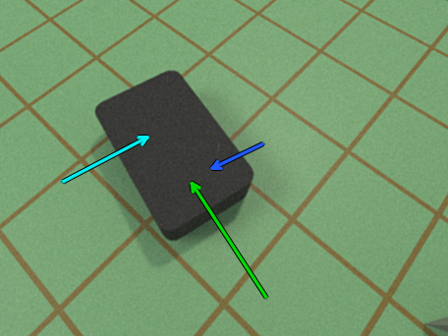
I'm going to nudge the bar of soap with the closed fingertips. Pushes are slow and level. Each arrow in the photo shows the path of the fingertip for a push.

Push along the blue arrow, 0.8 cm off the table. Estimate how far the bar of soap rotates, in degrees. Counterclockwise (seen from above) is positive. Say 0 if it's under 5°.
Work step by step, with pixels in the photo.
The push goes from [262, 144] to [212, 168].
In the photo, it goes mostly left.
The center of mass is at [172, 150].
The push's line passes below the center of mass.
Pushing left, below the center of mass, turns it clockwise.
Answer: -15
